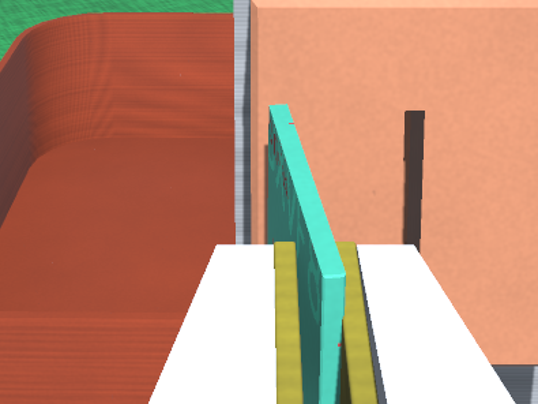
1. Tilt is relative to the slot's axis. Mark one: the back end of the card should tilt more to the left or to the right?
left
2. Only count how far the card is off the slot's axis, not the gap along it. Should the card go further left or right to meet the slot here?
right
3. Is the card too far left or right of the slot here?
left
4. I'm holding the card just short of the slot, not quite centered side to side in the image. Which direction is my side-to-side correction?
Rightward.
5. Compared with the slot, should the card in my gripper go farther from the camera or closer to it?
It should go farther from the camera.
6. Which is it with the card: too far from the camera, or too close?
Too close to the camera, 7.1 mm.
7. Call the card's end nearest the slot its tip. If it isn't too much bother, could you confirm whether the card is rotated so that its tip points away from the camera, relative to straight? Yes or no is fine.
No
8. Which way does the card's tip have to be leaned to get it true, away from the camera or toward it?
Away
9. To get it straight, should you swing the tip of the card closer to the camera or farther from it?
farther
